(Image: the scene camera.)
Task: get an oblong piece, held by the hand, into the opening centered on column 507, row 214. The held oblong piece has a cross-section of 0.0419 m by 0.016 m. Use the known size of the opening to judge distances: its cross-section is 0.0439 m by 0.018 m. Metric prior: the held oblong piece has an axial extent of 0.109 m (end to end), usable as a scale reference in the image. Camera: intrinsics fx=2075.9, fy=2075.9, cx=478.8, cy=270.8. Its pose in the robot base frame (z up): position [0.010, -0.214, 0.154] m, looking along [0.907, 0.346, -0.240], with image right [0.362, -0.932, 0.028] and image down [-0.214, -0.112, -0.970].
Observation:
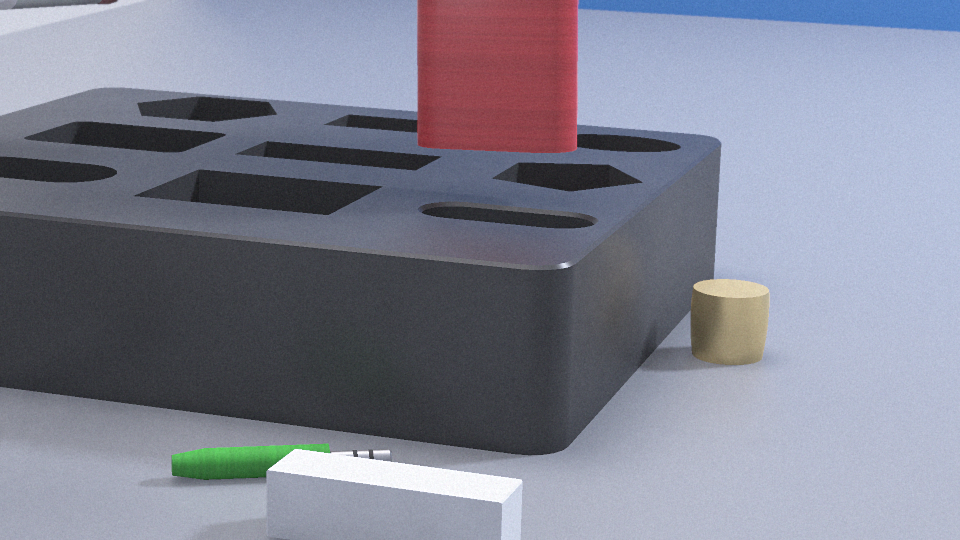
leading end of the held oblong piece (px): (496,146)
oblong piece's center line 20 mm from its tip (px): (496,68)
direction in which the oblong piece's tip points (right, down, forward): [0.00, 0.98, 0.19]
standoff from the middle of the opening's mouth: 13.0 mm
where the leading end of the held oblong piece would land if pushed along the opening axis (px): (495,196)

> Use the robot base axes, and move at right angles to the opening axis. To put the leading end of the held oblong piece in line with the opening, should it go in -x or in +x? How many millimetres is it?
-x, 19.5 mm

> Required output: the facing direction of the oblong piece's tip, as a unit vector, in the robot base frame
[-0.03, -0.04, -1.00]

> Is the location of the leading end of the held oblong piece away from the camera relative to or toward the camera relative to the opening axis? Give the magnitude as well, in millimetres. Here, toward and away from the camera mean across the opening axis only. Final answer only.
away, 22.0 mm

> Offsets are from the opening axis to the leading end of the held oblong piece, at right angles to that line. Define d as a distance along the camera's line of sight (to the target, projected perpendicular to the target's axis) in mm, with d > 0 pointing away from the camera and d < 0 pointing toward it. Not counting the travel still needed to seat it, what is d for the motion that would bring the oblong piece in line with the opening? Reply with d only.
-22.0

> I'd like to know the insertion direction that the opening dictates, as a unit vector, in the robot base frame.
[0.00, 0.00, -1.00]

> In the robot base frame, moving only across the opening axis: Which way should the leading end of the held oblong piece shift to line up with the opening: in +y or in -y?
-y

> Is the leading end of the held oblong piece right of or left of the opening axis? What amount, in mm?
left, 3.2 mm

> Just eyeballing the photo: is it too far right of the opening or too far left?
It's too far left.

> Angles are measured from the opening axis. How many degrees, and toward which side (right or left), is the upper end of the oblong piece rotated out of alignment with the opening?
1.7° to the left

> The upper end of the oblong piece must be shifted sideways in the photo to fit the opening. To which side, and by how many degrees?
Right, 1.7°

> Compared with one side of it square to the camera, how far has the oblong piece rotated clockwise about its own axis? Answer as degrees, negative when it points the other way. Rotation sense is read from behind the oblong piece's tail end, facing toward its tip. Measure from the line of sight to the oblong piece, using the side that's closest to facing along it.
+17.4

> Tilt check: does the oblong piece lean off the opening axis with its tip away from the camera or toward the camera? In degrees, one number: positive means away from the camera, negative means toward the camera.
-2.6
